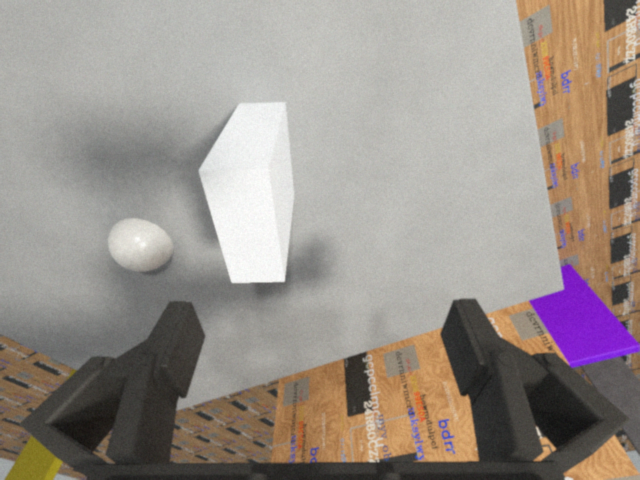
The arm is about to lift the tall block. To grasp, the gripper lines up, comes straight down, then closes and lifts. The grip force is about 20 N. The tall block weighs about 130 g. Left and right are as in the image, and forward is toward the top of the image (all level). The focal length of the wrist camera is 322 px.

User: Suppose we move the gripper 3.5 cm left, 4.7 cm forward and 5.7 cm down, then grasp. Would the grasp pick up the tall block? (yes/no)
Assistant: yes

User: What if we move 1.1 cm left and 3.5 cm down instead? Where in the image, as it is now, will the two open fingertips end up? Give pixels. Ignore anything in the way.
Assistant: (197, 262) and (403, 260)

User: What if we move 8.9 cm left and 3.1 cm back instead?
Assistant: (31, 358) and (246, 356)
